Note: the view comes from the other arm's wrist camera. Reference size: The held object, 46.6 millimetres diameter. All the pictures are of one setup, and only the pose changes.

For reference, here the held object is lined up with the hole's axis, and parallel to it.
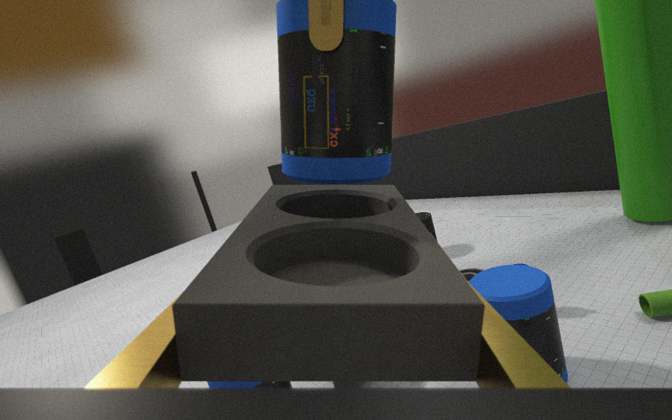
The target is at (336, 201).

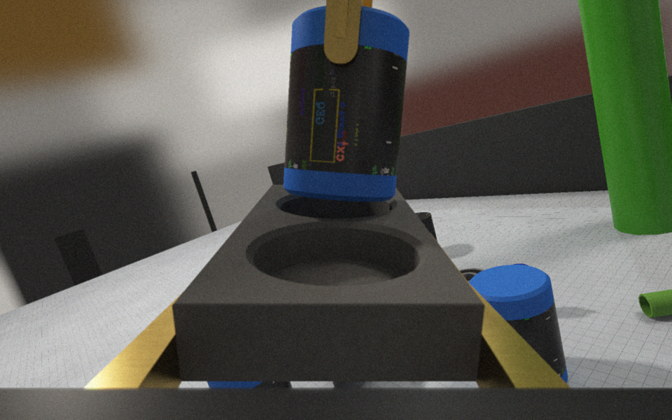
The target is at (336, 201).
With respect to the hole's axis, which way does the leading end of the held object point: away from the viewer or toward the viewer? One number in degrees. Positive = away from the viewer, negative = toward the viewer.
-8
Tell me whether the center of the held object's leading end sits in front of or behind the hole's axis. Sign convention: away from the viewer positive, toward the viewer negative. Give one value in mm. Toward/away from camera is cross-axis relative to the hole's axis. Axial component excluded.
-7.6

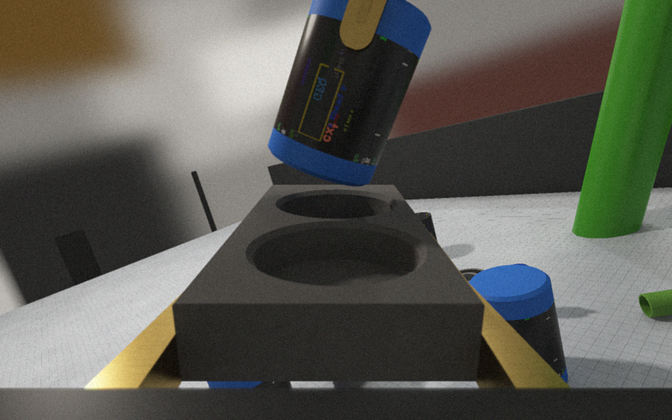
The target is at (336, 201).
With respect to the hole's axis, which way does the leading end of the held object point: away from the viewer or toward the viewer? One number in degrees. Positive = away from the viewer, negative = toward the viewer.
3
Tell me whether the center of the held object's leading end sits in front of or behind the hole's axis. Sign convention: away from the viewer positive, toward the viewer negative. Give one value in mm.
0.7

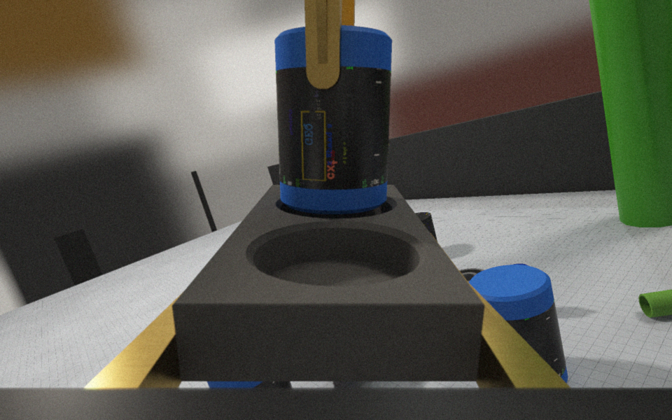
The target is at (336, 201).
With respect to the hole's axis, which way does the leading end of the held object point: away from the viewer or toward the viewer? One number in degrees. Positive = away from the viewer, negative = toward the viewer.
0
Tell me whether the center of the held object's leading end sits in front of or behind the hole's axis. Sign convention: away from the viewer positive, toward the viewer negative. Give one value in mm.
0.2

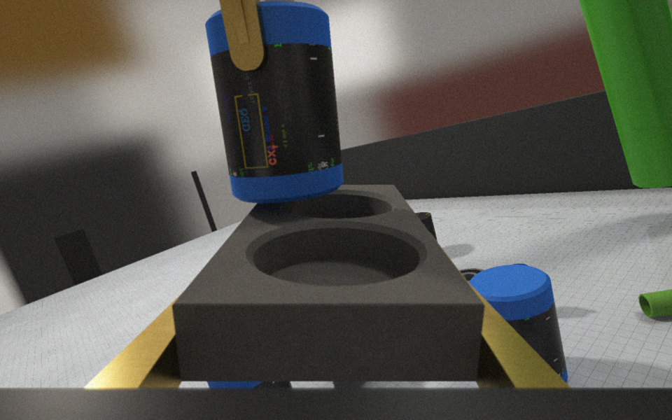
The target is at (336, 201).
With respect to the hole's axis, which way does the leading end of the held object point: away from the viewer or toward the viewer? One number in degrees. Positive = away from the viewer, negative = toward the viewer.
-1
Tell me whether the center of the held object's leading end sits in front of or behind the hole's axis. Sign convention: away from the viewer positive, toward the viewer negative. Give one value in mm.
-4.6

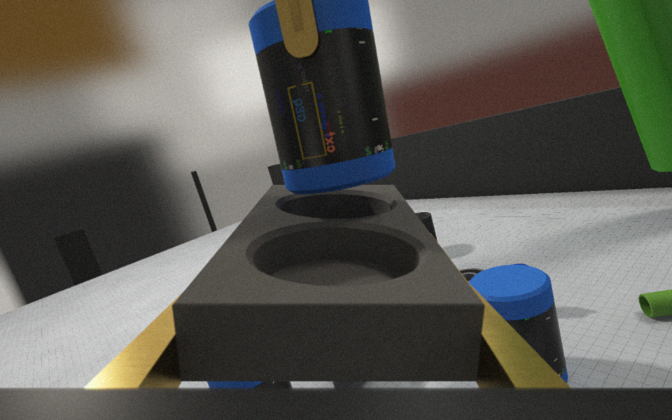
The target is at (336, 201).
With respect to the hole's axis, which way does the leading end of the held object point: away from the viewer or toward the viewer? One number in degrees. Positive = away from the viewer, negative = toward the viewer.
-2
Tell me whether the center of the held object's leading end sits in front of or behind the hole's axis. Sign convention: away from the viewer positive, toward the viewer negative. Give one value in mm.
-5.4
